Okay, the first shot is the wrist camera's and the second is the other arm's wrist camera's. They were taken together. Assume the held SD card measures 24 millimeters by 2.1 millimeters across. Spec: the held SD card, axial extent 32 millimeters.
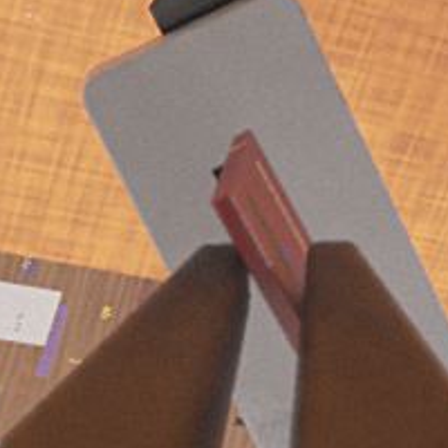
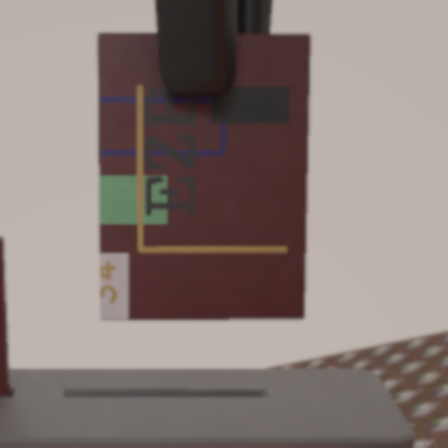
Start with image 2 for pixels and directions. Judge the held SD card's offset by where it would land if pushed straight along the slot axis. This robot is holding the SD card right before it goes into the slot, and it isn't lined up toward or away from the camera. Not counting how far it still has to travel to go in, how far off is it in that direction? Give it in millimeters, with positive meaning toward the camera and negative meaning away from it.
+4.0 mm
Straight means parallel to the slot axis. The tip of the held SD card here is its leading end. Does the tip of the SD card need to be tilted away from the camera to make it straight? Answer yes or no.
yes
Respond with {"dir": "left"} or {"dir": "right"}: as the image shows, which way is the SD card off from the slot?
{"dir": "right"}
